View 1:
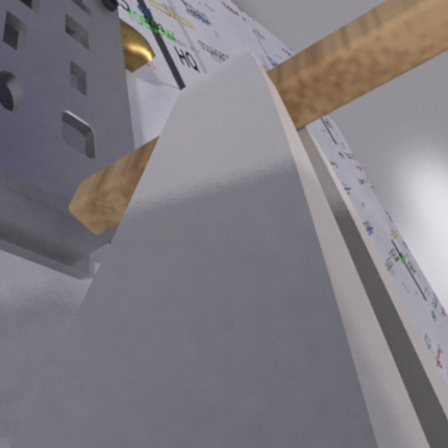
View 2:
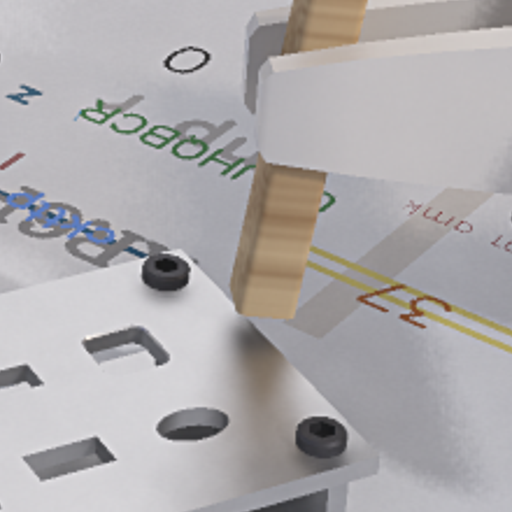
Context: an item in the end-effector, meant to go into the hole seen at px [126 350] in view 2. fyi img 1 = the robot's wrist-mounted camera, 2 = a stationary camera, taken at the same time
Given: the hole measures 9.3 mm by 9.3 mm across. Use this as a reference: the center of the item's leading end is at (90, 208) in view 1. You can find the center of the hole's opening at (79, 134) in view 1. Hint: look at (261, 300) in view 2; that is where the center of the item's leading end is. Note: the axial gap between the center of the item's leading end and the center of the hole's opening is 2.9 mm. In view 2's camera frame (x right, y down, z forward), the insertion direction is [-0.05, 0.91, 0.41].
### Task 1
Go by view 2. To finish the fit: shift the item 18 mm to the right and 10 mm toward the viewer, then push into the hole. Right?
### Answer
No. That move goes the wrong way. Swing the item's tail end 7 degrees to the left, pivoting on its tip. Roll it 22 degrees anticlockwise, as seen from its tail end. Move the item 18 mm to the left and 10 mm toward the viewer. Then slide it straight in.
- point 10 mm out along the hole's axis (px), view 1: (115, 110)
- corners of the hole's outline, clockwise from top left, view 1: (63, 108), (94, 128), (96, 161), (63, 141)
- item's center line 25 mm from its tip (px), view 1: (197, 147)
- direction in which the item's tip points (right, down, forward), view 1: [-0.80, 0.48, 0.37]
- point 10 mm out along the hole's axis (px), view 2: (130, 286)
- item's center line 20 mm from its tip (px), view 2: (290, 175)
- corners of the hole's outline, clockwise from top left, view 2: (79, 339), (139, 323), (173, 360), (111, 377)
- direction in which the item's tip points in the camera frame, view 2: [-0.17, 0.90, 0.40]
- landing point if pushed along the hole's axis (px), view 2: (260, 317)
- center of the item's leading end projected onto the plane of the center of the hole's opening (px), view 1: (79, 215)
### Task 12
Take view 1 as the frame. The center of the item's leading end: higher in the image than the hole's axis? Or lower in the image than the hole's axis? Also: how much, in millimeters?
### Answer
lower, 13 mm
